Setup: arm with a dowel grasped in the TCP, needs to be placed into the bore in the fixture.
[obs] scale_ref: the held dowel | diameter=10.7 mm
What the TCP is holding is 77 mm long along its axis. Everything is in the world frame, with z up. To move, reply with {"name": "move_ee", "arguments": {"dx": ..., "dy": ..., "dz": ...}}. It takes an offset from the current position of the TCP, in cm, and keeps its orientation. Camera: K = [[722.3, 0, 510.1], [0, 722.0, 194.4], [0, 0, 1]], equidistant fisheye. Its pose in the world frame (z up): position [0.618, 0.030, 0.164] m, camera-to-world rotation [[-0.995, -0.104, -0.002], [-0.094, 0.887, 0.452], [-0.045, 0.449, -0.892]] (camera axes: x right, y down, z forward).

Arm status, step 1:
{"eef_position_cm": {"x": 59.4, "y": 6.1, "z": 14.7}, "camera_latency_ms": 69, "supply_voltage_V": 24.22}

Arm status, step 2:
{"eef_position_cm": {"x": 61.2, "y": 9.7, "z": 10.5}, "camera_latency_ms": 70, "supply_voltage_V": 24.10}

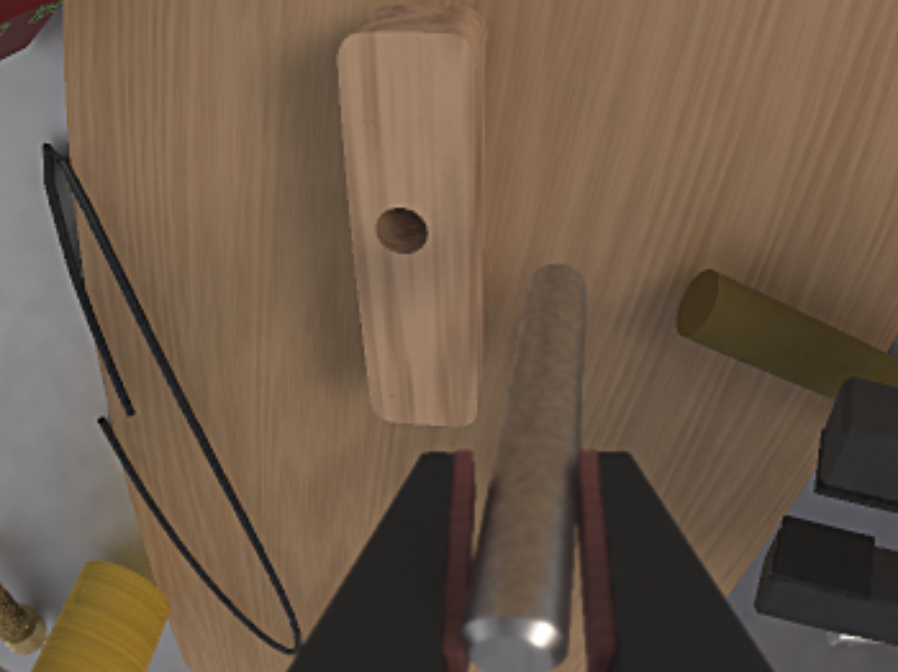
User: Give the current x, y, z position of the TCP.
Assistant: {"x": 61.2, "y": 9.7, "z": 10.5}

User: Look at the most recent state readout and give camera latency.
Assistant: 70 ms

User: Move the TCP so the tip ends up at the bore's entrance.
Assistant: {"name": "move_ee", "arguments": {"dx": 3.4, "dy": 0.9, "dz": -2.9}}

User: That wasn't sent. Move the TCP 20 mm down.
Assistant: {"name": "move_ee", "arguments": {"dx": 0.0, "dy": 0.0, "dz": -2.0}}
